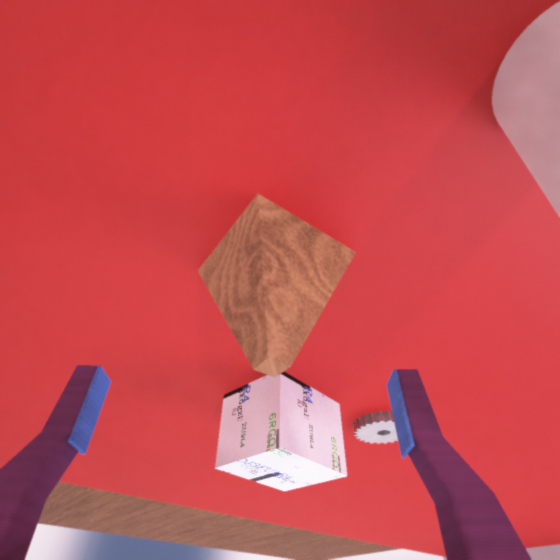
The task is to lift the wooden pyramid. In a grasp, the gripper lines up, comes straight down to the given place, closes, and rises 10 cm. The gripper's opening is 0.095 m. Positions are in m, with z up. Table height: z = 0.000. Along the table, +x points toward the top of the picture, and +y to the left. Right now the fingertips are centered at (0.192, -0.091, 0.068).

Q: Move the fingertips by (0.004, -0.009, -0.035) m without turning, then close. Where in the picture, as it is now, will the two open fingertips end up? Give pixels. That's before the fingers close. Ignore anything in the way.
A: (155, 288) and (396, 290)

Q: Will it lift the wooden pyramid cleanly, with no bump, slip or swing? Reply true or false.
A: false
